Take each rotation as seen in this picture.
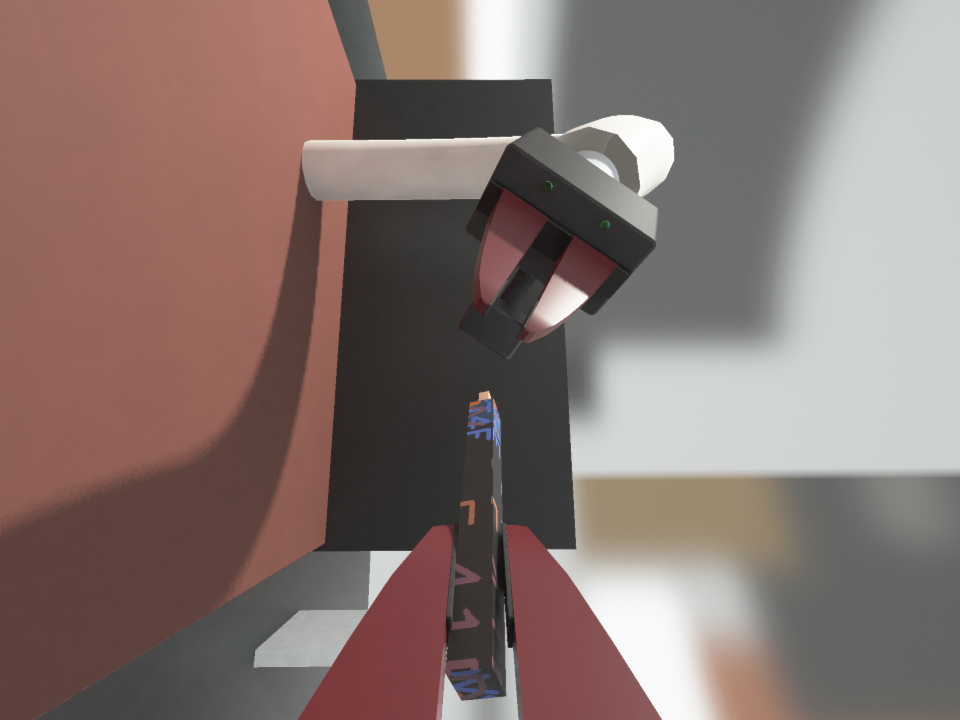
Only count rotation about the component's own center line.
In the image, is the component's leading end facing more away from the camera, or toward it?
away
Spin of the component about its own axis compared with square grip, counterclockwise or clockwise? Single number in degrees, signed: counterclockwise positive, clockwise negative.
16
